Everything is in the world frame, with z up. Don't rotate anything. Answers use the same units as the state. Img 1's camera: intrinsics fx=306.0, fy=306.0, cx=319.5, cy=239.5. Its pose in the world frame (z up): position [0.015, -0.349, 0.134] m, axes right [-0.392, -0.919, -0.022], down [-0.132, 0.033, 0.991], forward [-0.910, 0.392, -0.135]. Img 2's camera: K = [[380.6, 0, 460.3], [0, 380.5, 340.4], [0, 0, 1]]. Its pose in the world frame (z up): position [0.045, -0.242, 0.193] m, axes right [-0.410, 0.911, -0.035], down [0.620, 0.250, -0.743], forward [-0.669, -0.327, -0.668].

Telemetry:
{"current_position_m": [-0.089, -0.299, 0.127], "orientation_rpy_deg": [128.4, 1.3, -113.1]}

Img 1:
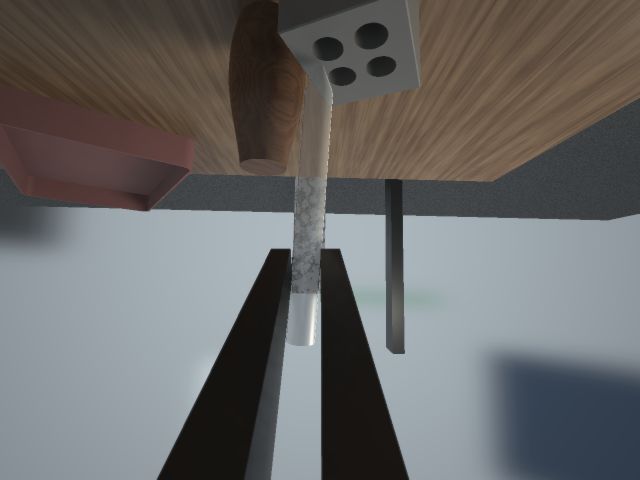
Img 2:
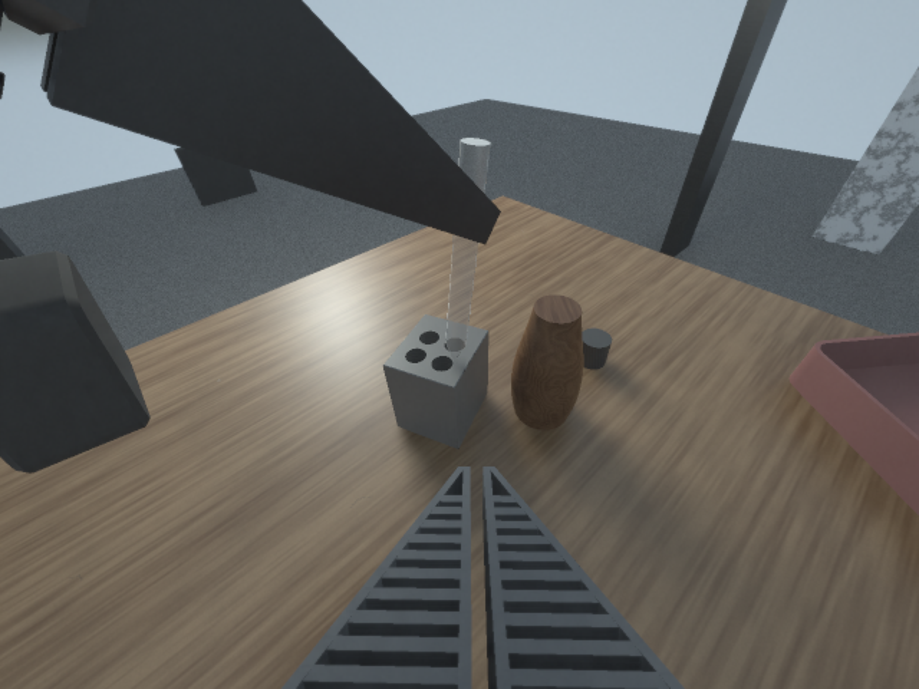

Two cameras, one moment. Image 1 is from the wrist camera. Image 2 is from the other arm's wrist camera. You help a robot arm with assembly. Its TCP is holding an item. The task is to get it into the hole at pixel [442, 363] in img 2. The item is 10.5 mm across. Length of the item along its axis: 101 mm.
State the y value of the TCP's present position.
-0.299

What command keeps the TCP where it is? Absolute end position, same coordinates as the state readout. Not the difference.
[-0.089, -0.299, 0.127]

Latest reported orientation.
[128.4, 1.3, -113.1]
